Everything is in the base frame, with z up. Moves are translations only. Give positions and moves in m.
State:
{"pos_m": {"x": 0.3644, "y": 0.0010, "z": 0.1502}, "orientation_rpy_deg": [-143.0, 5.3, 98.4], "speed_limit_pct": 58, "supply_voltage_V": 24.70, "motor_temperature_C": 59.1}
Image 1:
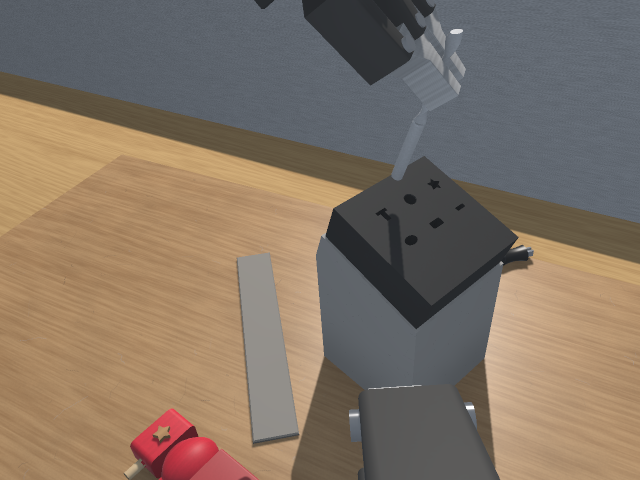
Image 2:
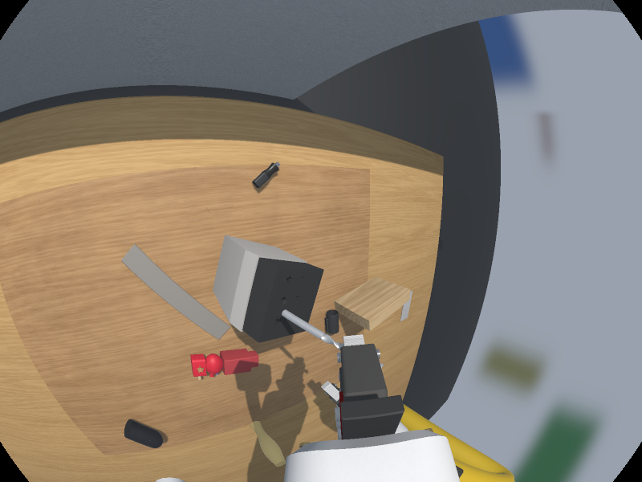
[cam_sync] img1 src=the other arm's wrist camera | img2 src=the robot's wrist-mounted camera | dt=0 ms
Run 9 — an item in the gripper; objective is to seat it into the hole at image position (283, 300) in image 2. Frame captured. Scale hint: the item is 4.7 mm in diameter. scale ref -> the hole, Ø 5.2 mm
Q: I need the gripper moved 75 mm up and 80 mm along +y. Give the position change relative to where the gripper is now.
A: {"x": 0.0000, "y": 0.0800, "z": 0.0750}
